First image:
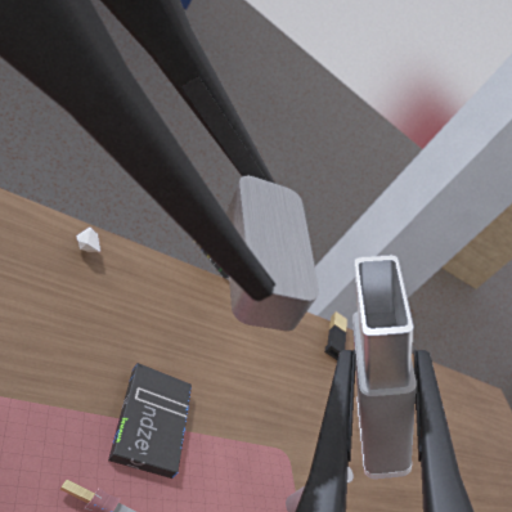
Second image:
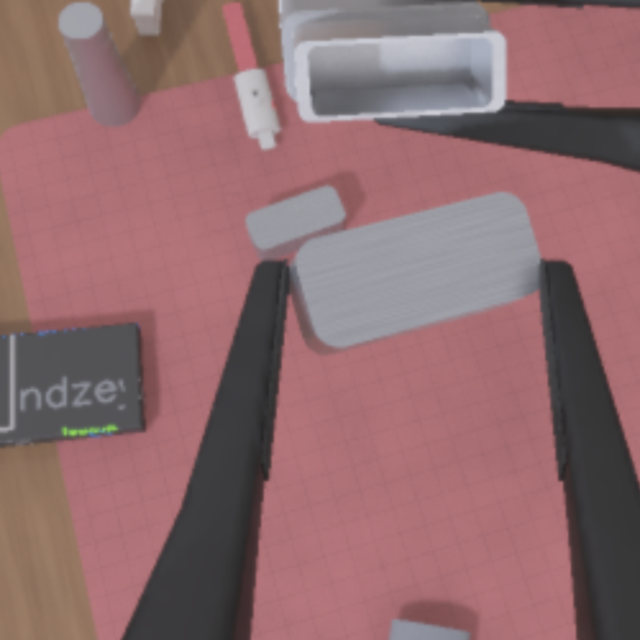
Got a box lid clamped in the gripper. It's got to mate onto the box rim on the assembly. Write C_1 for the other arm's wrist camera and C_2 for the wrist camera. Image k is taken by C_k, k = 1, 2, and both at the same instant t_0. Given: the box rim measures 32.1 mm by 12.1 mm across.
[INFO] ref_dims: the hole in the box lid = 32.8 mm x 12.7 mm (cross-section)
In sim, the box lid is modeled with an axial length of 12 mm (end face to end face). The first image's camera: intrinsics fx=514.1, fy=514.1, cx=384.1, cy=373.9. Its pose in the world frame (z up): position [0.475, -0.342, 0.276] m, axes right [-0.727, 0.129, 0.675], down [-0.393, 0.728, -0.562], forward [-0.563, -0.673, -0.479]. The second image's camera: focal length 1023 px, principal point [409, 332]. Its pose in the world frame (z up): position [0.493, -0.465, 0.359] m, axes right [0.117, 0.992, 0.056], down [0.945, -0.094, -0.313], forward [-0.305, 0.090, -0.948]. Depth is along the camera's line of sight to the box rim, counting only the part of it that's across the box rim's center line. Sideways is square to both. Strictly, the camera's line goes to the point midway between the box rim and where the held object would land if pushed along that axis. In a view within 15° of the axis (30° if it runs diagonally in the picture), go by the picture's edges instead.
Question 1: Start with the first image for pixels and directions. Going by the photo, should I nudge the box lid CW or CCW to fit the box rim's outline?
Nudge it 9.4° CW.

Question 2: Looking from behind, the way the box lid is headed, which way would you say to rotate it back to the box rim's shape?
Clockwise.

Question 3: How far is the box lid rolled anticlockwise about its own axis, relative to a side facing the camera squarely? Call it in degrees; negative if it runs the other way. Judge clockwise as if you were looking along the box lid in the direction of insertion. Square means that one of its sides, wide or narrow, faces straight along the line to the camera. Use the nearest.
24.8

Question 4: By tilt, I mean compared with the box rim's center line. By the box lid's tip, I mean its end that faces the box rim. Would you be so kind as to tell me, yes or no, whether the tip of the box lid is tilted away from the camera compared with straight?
Yes

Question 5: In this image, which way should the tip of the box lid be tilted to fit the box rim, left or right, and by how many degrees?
Right, 30.1 degrees

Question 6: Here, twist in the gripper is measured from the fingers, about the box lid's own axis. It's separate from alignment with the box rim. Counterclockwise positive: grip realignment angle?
-16.9°

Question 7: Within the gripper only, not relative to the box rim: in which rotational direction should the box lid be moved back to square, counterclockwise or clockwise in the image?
Clockwise

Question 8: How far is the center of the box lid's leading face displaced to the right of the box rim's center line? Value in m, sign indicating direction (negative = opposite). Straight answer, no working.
-0.0301
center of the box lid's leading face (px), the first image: [259, 269]
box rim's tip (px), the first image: [381, 291]
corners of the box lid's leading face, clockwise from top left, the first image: [222, 209], [282, 226], [299, 334], [232, 323]
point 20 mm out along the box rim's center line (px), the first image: [381, 223]
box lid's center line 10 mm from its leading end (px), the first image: [274, 242]
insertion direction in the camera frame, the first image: [0.00, 0.68, 0.73]
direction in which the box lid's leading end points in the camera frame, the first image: [-0.52, 0.51, 0.69]
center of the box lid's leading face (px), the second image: [404, 281]
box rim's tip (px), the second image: [402, 77]
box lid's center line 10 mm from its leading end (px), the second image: [419, 270]
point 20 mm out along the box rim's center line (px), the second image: [418, 105]
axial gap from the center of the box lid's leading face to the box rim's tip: 0.0084 m
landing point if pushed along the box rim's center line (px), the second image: [398, 262]
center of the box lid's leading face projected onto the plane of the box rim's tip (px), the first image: [265, 296]
